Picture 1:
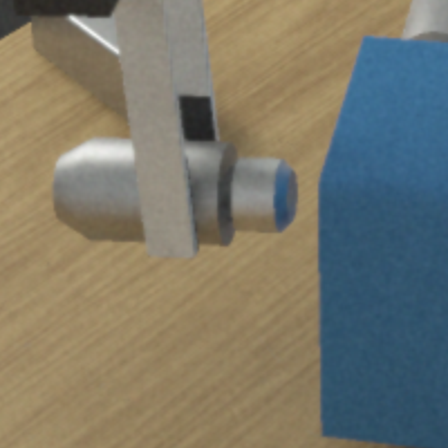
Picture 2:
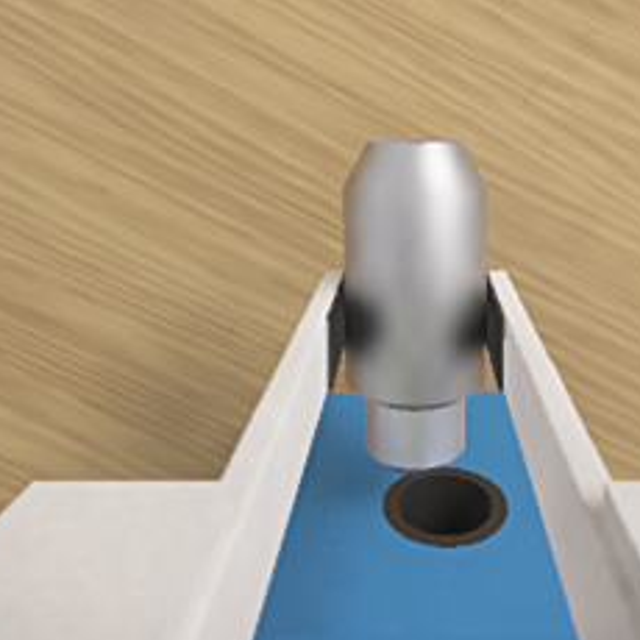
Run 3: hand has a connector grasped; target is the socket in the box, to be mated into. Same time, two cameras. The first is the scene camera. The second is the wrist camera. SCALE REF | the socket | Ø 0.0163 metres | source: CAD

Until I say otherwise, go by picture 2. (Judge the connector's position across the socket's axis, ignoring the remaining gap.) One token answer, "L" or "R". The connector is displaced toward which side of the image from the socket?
L

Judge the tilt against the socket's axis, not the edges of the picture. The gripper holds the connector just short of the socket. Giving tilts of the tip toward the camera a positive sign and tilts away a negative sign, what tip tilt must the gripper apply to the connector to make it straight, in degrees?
-4°

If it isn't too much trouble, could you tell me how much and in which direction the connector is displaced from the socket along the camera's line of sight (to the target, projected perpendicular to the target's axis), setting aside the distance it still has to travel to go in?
3.2 mm toward the camera
